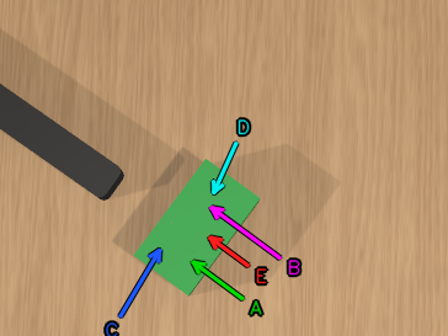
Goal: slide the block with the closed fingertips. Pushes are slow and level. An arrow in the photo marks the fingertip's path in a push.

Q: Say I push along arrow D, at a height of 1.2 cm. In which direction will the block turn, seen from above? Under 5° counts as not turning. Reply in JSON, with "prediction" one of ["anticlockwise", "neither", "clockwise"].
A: {"prediction": "neither"}

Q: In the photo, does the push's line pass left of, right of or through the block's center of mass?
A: Through it

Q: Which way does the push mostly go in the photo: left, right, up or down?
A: down

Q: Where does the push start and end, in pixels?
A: From [236, 143] to [213, 192]
